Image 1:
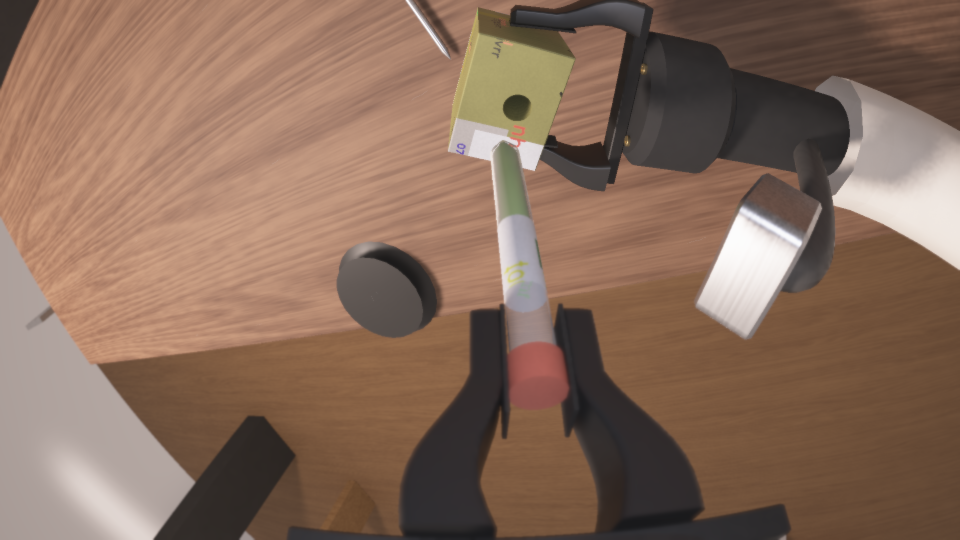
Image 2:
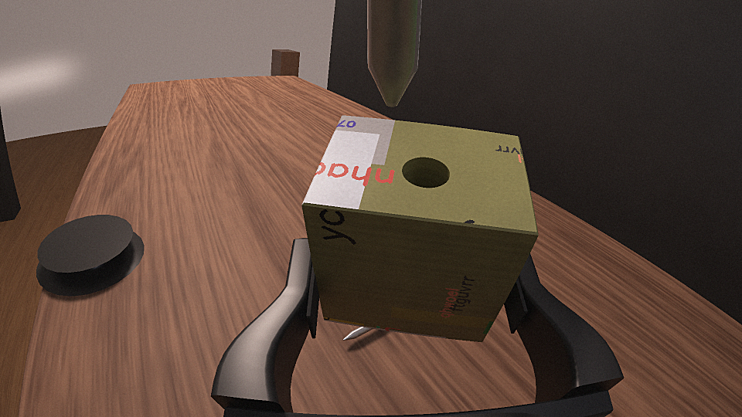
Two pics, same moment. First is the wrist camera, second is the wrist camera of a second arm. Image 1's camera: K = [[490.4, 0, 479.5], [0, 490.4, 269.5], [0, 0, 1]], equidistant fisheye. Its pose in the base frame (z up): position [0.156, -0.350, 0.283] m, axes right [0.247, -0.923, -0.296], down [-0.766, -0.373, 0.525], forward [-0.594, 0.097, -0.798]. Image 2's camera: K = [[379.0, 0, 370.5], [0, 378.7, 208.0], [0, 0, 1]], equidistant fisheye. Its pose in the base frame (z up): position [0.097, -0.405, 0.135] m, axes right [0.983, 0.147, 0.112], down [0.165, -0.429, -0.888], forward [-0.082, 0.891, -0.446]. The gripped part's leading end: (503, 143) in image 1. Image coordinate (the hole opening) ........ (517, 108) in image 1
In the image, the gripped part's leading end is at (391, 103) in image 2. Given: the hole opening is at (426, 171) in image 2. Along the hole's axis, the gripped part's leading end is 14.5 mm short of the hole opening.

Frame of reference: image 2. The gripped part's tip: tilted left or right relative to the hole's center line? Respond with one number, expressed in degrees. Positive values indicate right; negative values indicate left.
0
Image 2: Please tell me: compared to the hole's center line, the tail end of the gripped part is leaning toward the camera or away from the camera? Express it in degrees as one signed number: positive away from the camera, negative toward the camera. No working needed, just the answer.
-1
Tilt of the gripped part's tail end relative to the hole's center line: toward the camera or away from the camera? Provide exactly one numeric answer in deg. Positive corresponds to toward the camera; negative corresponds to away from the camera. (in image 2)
1
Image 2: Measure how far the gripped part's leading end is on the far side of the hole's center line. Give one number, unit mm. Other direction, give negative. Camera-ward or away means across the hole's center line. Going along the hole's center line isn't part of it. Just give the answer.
4.3
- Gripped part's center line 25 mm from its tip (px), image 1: (508, 179)
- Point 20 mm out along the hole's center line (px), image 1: (521, 130)
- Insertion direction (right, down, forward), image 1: [-0.01, -0.66, 0.75]
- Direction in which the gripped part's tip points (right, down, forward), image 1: [-0.03, -0.67, 0.74]
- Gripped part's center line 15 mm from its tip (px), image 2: (393, 39)
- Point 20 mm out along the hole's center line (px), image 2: (435, 94)
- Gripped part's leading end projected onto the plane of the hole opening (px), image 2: (389, 157)
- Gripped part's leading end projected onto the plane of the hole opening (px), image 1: (501, 126)
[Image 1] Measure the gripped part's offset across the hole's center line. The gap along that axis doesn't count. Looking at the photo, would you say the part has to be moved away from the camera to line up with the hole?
No
